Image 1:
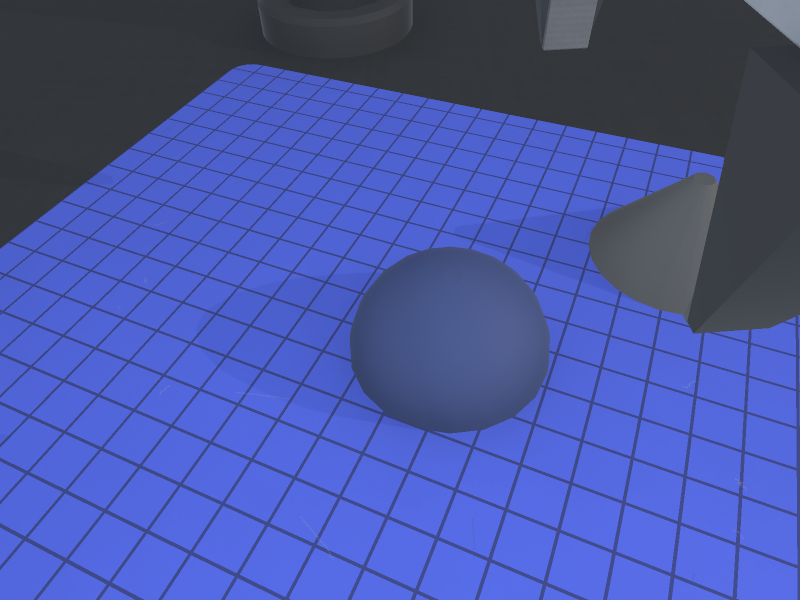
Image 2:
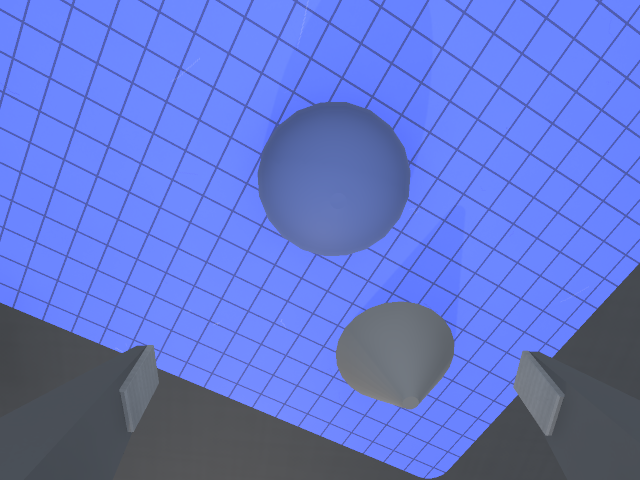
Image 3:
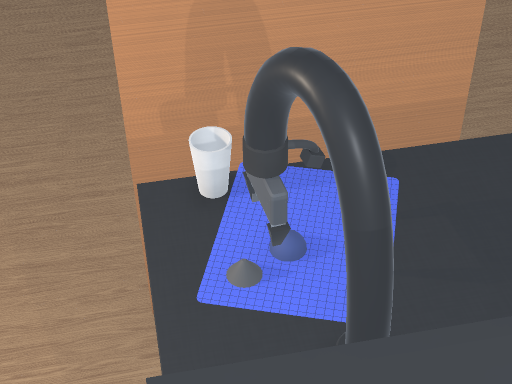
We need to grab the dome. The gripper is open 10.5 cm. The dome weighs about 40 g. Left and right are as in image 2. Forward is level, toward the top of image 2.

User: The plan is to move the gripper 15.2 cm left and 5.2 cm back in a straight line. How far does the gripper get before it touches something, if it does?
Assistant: About 8.2 cm
